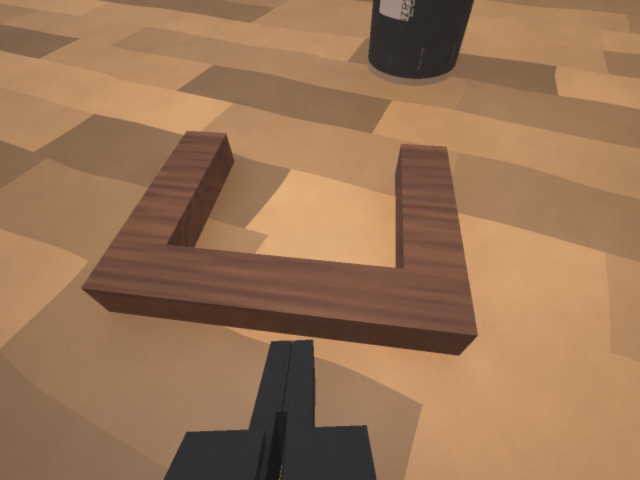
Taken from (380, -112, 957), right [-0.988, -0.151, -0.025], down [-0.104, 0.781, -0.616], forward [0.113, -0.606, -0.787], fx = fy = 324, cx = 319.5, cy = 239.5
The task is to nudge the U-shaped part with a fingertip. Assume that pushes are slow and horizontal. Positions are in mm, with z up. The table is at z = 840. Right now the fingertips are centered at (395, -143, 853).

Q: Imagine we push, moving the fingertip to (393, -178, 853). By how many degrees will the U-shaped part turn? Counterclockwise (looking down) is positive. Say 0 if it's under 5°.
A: 12

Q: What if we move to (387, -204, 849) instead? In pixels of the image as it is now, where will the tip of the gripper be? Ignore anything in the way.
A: (342, 225)

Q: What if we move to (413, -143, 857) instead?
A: (238, 349)

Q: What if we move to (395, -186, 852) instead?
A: (315, 253)
